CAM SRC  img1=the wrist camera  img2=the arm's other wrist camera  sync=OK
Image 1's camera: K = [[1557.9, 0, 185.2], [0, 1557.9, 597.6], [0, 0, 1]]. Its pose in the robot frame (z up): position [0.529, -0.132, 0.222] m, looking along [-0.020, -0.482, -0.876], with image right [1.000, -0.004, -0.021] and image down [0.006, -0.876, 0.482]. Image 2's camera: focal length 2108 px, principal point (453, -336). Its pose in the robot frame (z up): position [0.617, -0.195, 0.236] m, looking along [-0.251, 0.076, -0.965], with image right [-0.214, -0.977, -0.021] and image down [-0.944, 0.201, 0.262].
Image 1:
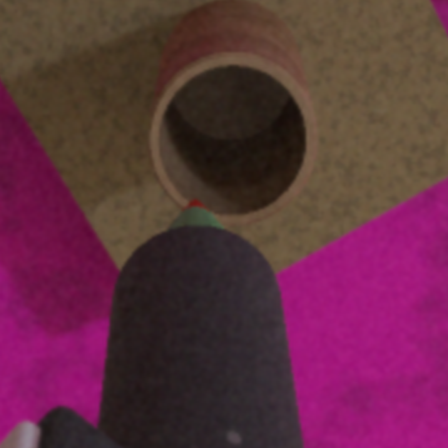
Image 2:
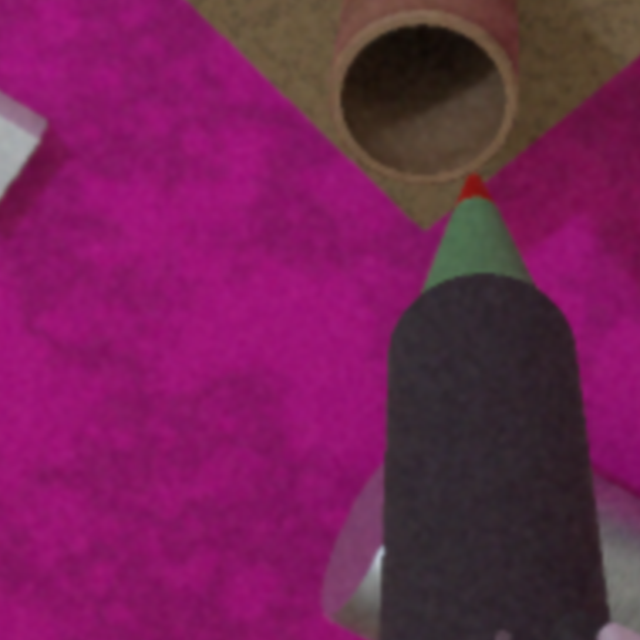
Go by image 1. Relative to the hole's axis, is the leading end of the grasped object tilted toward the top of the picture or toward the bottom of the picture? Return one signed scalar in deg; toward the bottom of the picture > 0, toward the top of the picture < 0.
-2
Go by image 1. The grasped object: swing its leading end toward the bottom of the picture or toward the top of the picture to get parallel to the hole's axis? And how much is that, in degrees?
Down, 2°
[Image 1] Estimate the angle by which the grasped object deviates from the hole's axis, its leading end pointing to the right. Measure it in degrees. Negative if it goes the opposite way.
-1
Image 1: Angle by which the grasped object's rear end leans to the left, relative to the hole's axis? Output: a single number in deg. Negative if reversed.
-1
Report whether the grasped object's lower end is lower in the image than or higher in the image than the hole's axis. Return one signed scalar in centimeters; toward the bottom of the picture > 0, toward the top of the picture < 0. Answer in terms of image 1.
+0.4
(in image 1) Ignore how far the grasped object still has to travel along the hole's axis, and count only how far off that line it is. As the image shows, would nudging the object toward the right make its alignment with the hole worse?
No
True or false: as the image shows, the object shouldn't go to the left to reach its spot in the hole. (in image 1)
True
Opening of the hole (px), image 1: (232, 142)
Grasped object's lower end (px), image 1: (195, 206)
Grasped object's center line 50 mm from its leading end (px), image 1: (198, 414)
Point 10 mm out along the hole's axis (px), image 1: (232, 164)
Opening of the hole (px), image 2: (423, 100)
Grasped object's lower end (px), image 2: (474, 181)
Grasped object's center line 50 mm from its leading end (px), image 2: (491, 541)
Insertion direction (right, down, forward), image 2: [0.02, -0.26, 0.96]
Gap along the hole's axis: 1.0 cm
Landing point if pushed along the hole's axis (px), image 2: (475, 128)
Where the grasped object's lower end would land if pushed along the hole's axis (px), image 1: (196, 182)
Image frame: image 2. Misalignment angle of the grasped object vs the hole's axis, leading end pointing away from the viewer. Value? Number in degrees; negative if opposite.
+2
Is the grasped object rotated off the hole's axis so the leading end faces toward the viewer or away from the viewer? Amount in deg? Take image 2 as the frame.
Away, 2°
